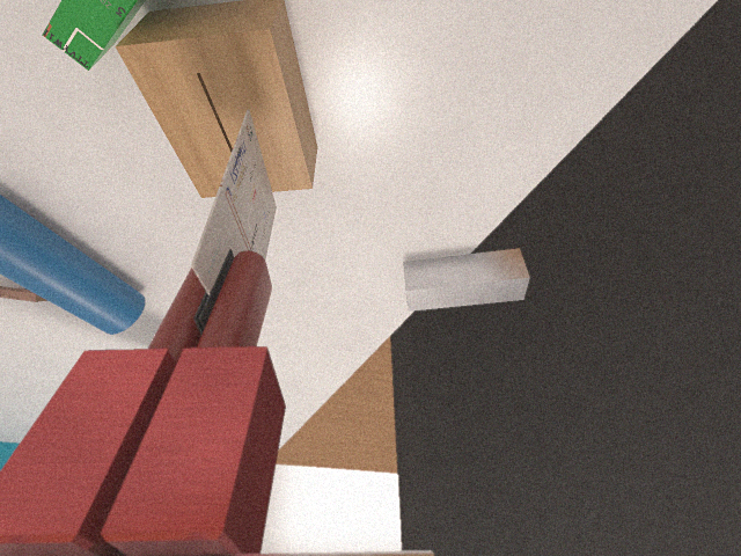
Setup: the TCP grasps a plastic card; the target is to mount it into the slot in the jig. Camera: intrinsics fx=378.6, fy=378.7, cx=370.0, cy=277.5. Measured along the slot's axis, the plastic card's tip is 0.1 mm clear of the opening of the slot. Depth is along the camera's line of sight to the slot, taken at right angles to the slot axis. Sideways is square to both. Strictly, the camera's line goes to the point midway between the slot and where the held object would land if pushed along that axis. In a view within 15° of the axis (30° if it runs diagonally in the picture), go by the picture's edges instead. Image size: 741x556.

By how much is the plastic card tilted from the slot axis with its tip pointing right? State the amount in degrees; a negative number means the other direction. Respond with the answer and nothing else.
0

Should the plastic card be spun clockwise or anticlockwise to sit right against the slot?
anticlockwise

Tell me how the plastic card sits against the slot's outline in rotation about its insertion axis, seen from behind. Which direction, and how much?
Clockwise, 4 degrees

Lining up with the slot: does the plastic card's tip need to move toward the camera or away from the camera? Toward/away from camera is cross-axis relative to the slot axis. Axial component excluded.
Toward

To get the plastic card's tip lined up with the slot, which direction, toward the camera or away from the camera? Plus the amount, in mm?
5.9 mm toward

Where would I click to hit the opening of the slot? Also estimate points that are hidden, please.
(225, 136)

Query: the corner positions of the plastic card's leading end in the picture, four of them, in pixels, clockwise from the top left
(248, 112), (250, 112), (276, 204), (274, 204)

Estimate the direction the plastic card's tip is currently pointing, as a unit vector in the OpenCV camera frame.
[-0.01, -0.79, 0.61]

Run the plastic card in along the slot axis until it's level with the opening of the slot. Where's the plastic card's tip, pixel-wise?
(263, 163)
